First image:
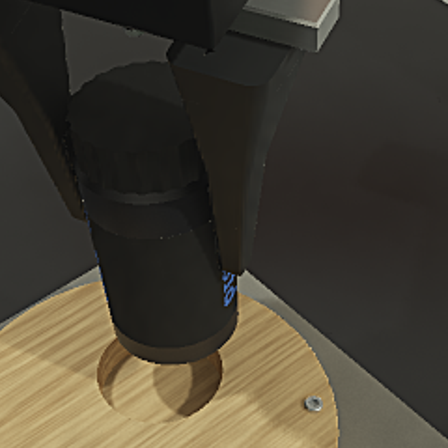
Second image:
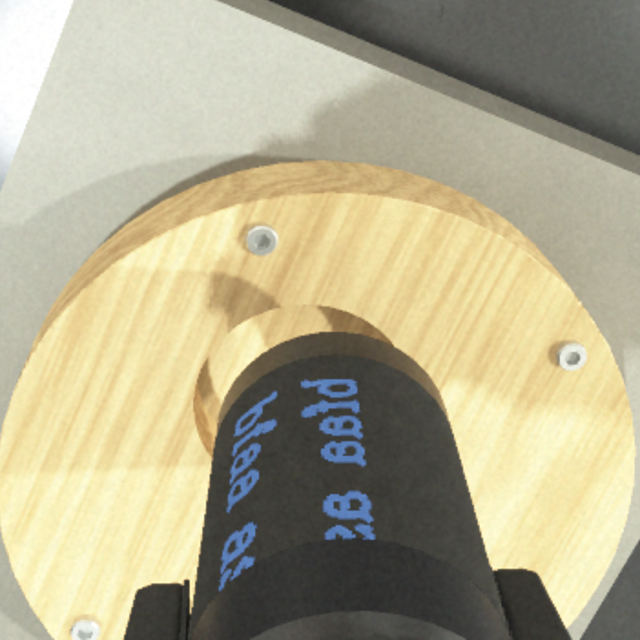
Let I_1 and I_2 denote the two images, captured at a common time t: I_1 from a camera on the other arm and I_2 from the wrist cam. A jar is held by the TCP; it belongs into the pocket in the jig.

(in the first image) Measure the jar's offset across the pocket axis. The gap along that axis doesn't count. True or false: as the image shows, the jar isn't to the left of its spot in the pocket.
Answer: True

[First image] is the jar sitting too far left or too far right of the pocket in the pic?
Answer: too far right

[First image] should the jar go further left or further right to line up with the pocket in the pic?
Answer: further left

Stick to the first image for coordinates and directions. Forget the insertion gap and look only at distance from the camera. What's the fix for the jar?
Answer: Move it toward the camera.

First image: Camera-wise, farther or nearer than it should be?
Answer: Farther

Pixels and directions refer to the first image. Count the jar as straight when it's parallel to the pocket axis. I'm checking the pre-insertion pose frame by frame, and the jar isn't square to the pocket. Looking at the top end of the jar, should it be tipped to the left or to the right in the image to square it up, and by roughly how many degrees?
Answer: To the right, about 2.0°

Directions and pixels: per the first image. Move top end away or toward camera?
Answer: toward

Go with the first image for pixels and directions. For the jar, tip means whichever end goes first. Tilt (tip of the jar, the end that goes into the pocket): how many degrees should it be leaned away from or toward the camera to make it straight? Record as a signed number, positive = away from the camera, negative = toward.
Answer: 2.8°
